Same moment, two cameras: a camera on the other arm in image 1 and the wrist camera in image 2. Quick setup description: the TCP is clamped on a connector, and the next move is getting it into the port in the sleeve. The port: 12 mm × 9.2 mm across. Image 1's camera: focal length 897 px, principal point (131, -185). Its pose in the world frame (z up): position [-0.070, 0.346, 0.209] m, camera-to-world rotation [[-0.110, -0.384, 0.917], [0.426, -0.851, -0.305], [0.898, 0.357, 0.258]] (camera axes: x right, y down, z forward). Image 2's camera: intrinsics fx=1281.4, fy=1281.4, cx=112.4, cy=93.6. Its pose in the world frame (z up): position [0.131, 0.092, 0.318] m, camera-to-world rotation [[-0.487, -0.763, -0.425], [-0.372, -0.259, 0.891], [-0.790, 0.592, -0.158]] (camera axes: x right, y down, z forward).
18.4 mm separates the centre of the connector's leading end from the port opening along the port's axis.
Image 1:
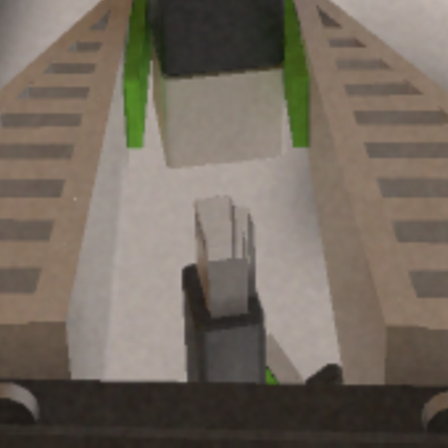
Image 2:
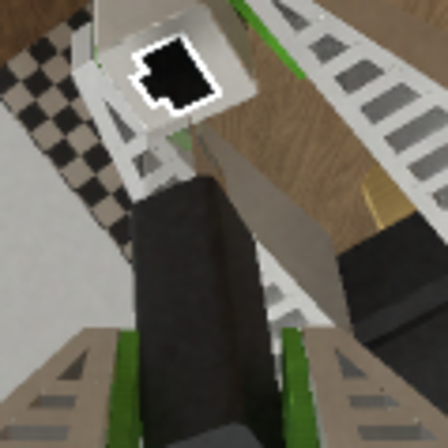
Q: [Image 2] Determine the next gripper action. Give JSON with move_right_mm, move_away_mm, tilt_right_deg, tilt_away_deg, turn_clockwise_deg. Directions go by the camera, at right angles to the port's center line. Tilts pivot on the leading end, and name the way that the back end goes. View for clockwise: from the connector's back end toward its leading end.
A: {"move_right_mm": 0.0, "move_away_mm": -0.1, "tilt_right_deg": 0, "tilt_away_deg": -1, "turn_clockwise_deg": -2}
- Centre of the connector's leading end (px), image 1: (219, 219)
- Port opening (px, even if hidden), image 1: (216, 126)
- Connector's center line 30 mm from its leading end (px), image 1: (224, 358)
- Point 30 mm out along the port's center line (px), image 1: (221, 273)
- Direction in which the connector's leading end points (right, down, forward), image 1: [-0.06, -0.96, -0.27]
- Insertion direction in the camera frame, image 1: [-0.06, -0.96, -0.29]
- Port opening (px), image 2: (177, 75)
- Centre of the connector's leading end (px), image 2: (185, 151)
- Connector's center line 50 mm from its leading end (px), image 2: (216, 441)
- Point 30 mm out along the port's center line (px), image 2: (190, 204)
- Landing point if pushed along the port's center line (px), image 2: (178, 75)
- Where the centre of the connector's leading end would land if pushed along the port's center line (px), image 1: (216, 127)
